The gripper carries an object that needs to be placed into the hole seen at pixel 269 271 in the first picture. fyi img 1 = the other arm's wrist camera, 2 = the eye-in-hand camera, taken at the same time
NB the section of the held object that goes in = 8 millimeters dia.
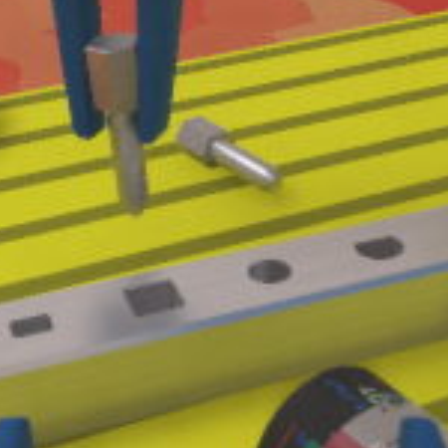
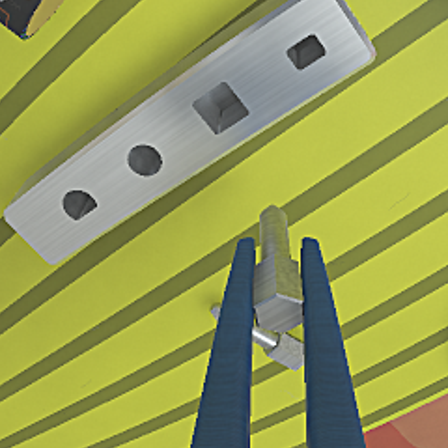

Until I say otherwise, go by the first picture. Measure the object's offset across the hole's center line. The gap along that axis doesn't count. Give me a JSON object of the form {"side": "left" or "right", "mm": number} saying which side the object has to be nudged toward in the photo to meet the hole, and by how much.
{"side": "right", "mm": 31}
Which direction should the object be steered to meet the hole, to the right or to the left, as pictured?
It should be steered to the right.
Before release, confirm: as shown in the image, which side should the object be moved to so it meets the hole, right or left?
Right
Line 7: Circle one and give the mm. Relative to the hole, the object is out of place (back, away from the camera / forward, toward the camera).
Back, away from the camera, 25 mm
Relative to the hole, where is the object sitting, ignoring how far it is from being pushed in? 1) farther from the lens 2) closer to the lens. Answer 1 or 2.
1
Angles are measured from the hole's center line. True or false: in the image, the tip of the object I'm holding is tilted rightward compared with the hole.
True
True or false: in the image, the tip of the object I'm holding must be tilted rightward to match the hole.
False
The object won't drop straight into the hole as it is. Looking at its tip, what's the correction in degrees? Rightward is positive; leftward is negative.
-2.6°
